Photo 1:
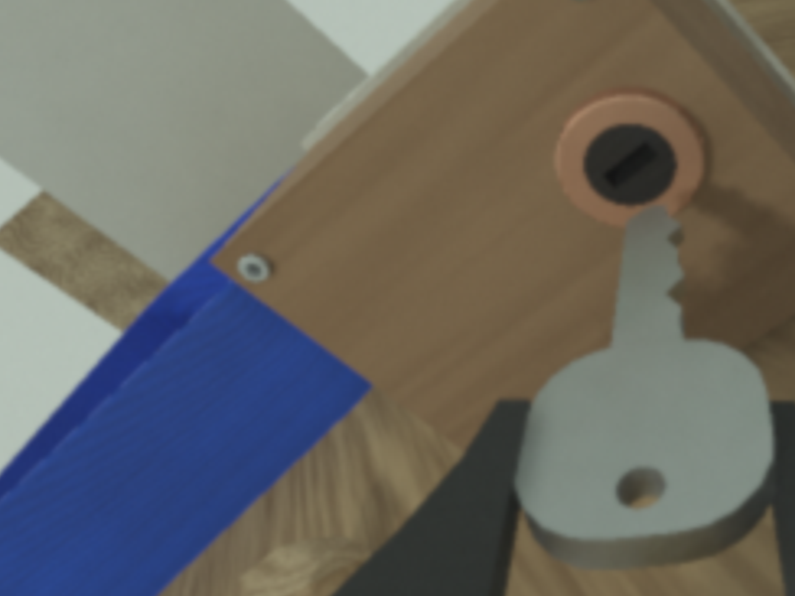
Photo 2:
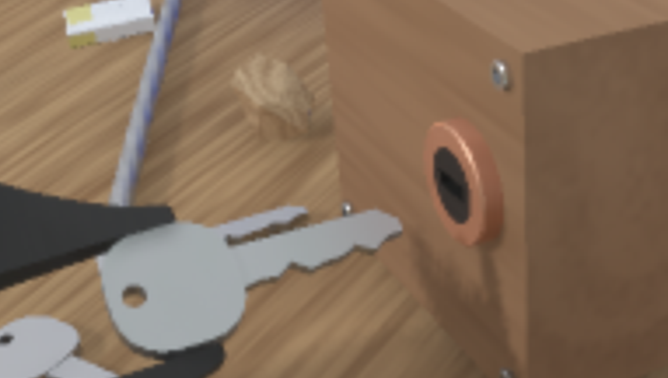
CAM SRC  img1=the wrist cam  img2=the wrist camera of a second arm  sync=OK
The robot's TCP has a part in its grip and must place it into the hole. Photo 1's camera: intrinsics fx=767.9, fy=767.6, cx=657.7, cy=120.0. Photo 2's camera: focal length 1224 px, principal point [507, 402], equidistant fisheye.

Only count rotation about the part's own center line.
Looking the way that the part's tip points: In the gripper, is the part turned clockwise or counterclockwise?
Counterclockwise
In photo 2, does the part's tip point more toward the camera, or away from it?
Away
